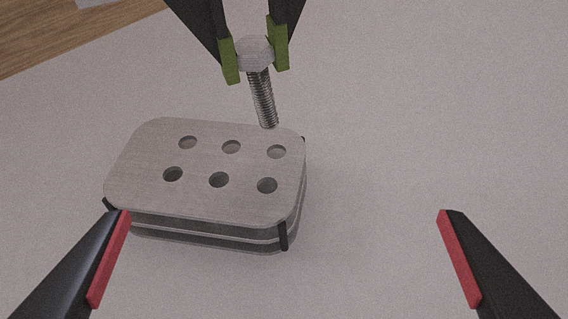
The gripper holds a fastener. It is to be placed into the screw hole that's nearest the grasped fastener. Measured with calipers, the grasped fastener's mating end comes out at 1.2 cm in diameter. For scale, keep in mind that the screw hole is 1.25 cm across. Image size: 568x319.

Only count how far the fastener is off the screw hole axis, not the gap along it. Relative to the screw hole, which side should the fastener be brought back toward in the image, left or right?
Right
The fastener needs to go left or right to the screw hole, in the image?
Right
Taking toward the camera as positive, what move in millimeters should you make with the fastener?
1.6 mm
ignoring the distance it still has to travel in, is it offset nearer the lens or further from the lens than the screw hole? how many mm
further from the lens, 1.6 mm
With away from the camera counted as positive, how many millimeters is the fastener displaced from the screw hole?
1.6 mm
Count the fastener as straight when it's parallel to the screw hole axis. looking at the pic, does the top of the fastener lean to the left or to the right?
left
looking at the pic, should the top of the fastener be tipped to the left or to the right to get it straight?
right
